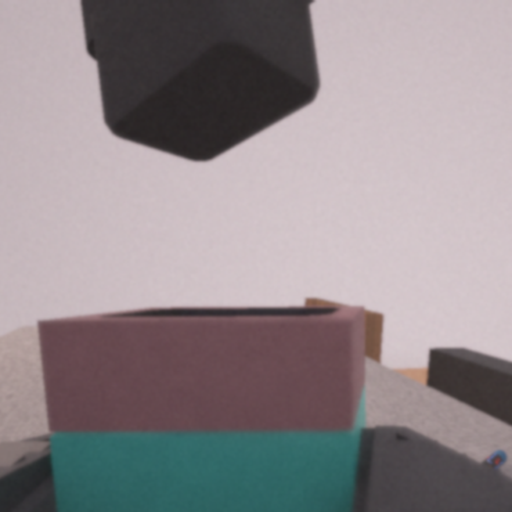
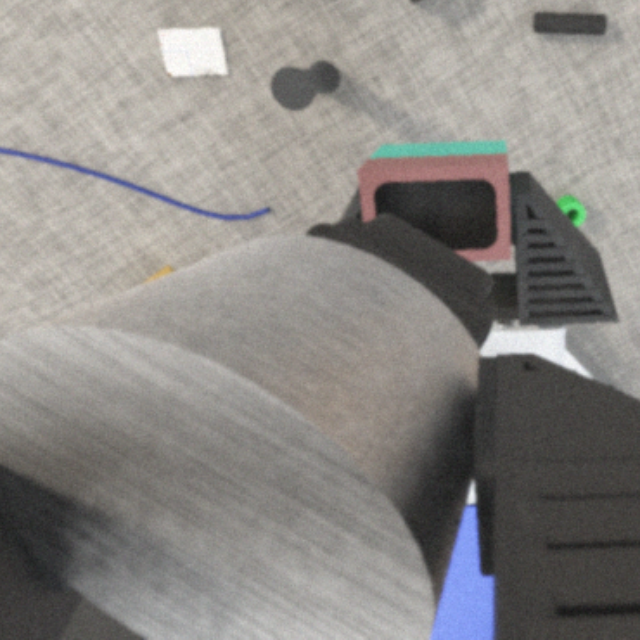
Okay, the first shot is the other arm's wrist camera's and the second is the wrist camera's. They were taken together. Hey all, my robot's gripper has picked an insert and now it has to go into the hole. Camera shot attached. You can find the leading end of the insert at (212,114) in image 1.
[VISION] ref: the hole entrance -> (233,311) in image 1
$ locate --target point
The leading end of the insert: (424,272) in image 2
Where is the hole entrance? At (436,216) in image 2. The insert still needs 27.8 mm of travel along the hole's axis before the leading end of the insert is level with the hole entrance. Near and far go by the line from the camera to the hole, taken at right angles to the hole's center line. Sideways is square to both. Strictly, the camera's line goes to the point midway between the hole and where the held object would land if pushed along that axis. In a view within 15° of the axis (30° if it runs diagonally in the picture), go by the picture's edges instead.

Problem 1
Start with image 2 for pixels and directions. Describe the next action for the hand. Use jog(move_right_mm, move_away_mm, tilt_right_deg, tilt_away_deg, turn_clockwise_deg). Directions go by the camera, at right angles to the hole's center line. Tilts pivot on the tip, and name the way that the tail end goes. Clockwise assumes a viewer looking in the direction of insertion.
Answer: jog(-1.0, -3.4, 10, 6, -32)

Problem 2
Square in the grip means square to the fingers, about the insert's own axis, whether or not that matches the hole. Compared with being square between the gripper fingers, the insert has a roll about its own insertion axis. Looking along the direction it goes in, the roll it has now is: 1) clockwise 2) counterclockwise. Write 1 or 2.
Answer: 1

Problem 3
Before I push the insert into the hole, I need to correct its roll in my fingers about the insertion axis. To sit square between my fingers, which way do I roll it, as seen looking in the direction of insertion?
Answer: Counterclockwise
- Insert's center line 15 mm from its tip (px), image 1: (198,11)
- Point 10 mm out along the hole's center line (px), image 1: (229,246)
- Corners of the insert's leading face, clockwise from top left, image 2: (386,210), (495,275), (460,333), (355,269)
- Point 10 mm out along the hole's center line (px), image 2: (432,229)
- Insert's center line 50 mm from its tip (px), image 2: (321,382)
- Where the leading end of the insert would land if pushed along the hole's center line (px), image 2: (436,229)
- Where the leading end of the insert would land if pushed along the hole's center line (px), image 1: (223,313)
